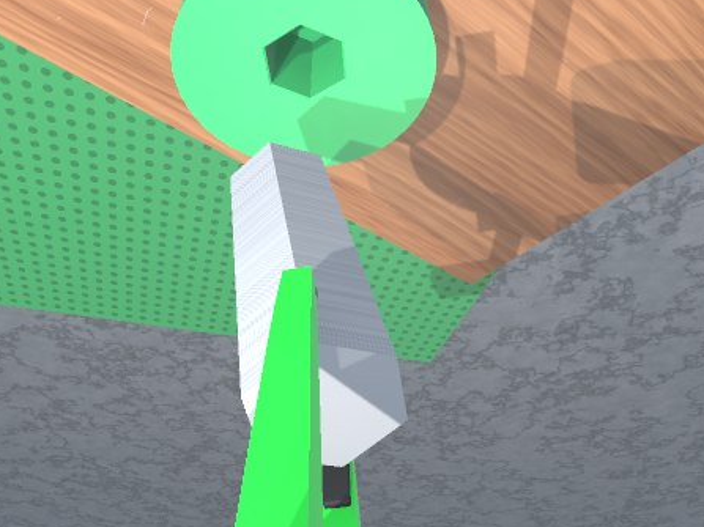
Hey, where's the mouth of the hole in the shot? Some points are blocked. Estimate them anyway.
(305, 64)
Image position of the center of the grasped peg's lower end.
(281, 188)
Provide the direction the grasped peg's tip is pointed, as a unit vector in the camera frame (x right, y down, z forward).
[-0.15, -0.44, 0.88]
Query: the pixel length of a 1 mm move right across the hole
2.3
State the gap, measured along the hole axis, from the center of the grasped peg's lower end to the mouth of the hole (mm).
72.5 mm
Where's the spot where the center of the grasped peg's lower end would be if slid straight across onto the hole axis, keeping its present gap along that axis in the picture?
(298, 181)
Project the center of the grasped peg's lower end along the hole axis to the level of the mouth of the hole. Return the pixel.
(291, 71)
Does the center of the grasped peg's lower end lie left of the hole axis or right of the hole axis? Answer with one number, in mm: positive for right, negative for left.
-5.8
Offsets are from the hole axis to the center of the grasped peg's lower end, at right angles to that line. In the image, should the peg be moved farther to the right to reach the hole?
Yes
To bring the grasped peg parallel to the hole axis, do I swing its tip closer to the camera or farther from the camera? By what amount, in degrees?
Closer, 20 deg
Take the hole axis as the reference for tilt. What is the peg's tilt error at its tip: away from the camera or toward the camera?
The tip is off by 20° away from the camera.
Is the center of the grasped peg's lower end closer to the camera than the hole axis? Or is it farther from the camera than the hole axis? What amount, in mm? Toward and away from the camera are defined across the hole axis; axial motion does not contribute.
Farther, 4.2 mm
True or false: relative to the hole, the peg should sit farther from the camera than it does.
False
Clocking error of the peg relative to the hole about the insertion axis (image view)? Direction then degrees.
CCW 4 deg
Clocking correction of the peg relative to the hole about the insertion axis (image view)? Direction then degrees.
CW 4 deg
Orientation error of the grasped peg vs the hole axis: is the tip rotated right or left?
Left
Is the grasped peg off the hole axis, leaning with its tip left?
Yes
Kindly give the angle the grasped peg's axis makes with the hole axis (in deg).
21 deg
